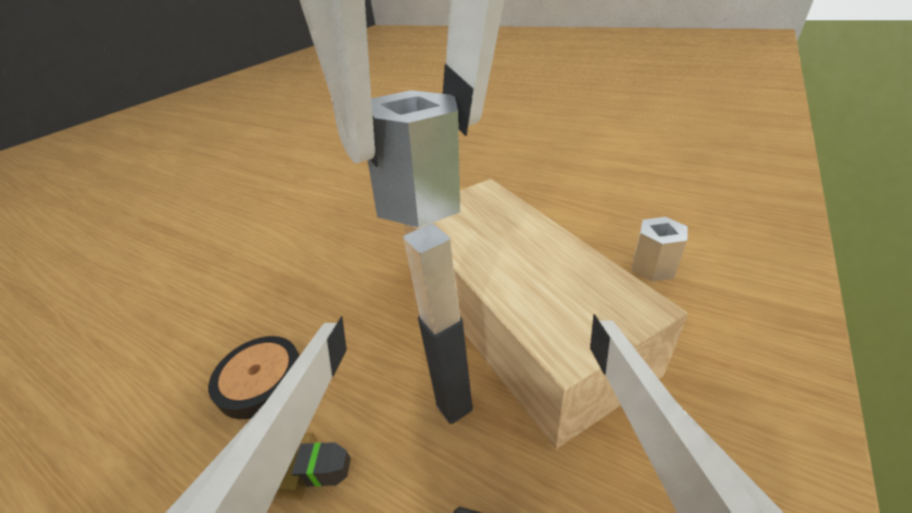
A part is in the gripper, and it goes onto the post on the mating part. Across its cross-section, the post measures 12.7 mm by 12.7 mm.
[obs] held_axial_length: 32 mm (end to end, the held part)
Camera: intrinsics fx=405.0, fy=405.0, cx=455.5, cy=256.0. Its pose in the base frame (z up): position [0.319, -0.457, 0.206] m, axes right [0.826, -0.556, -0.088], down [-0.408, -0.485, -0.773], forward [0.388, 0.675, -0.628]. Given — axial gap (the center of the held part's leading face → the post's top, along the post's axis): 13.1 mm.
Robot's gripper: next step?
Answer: Swing the part's tail end 4° left, pivoting on its lower end. Move the part 0.6 mm right and 1.4 mm toward the camera. Then slide it straight on.
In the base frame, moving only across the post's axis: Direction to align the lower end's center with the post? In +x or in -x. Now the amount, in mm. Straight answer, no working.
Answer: -x, 0.1 mm
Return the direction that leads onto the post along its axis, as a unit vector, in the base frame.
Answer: [0.00, 0.00, -1.00]
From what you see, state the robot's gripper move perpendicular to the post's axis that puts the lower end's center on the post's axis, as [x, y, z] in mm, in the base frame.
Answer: [-0.1, -1.5, 0.0]
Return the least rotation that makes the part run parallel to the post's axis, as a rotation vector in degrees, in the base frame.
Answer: [0, -4, 0]
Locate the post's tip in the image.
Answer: [426, 237]
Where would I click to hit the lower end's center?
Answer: [419, 203]
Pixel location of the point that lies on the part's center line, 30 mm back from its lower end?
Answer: [410, 112]
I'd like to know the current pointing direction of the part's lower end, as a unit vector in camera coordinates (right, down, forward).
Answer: [0.03, 0.80, 0.60]
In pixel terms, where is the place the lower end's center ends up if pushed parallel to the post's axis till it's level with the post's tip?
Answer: [424, 235]
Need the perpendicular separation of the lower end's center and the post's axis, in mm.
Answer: 1.5 mm
